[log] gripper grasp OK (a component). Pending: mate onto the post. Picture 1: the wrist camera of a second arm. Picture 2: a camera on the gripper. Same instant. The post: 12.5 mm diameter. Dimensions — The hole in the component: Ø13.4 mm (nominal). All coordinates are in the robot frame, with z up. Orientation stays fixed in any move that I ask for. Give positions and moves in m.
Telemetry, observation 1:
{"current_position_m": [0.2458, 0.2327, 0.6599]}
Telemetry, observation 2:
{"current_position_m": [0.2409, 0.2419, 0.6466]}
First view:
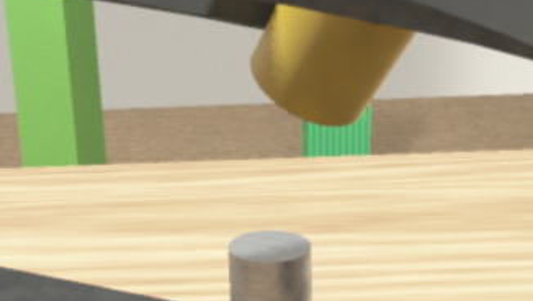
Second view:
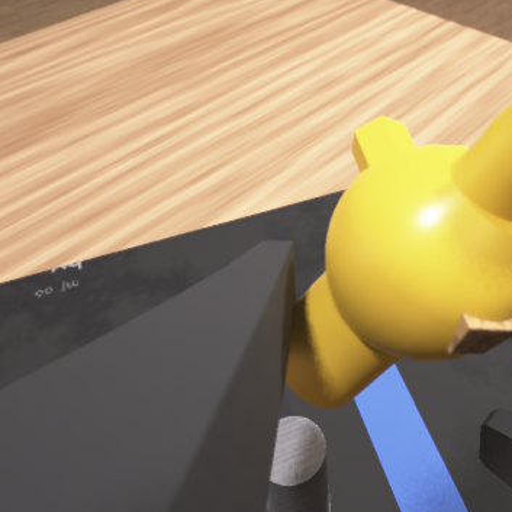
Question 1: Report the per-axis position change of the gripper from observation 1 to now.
[-0.0049, 0.0092, -0.0133]
